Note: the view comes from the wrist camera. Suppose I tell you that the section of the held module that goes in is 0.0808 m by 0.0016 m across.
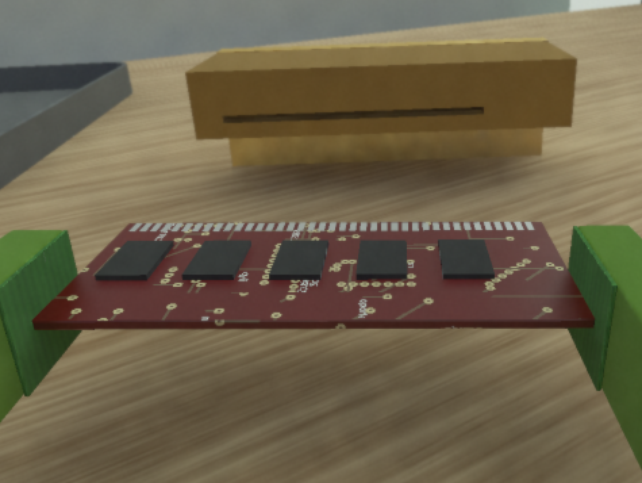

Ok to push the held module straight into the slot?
Not yet. Shift the held module 1 mm left and 2 mm to the near side. Then push it straight in.
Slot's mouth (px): (353, 115)
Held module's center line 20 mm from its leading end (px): (324, 276)
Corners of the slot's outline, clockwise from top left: (225, 115), (480, 106), (480, 114), (226, 123)
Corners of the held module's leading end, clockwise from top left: (139, 222), (531, 221), (531, 228), (140, 229)
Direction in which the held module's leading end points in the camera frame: [0.00, -0.36, 0.93]
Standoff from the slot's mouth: 74 mm
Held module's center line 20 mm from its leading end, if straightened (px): (325, 278)
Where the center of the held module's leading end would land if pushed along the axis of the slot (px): (355, 123)
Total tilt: 1 deg
